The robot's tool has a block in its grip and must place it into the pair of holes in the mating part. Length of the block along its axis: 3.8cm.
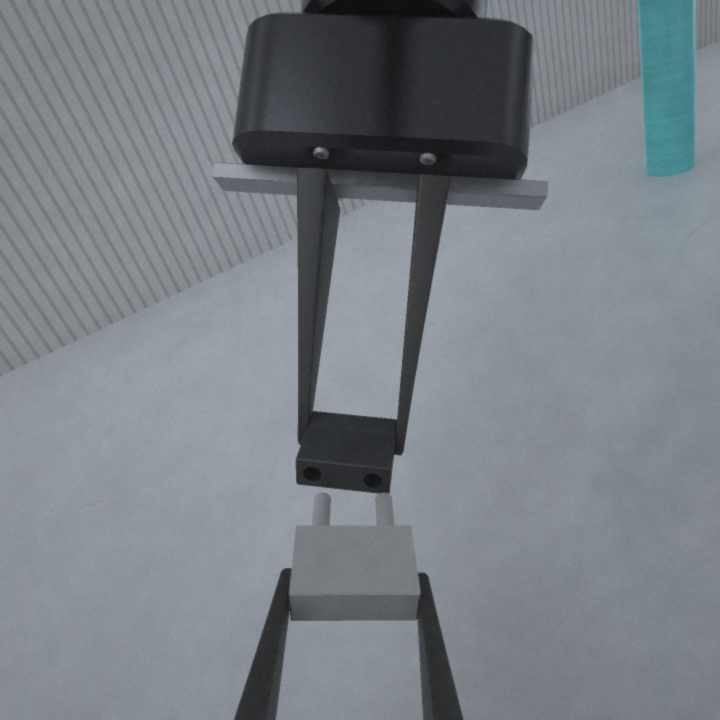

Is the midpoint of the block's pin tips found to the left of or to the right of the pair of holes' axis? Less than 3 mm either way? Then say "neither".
Right
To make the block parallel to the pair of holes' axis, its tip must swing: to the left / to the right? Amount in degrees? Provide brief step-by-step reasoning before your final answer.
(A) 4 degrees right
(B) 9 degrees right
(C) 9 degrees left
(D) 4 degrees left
Tip at [353, 497]
30 mm back along its center line: [354, 581]
If it were straight, that would be at [336, 580]
The difference has a component of 17.7 px to the right
At about 3.94 px/mm, that's 17.7 / 3.94 = 4.5 mm
Its back end leans asin(4.5 / 30) = 9° that way, so its tip points to the left
Final answer: B
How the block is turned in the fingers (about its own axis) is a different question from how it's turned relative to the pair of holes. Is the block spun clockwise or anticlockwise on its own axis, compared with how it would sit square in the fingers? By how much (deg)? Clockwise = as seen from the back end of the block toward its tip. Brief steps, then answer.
Across its tip, its midline runs from [314, 497] to [391, 497]
Square in the fingers, that would run from [314, 497] to [391, 497]
So it's rolled about 0°
Final answer: 0 degrees
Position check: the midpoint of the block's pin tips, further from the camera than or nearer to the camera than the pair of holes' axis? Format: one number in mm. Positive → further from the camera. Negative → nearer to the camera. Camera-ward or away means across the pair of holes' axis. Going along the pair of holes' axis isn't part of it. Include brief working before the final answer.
Tip at [353, 497], pair of holes at [342, 477]
Gap along the axis ≈ 1.9 mm
Pushed straight in, it lands at [353, 493]
Its miss has a component of 12.9 px further from the camera
Scale that way ≈ 2.48 px/mm
Offset = 12.9 / 2.48 = 5.2 mm
Final answer: 5.2
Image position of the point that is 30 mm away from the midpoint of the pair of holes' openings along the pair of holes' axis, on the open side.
[323, 557]
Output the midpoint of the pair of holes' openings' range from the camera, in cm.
16.8 cm
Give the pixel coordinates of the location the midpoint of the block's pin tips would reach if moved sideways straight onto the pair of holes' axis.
[341, 481]
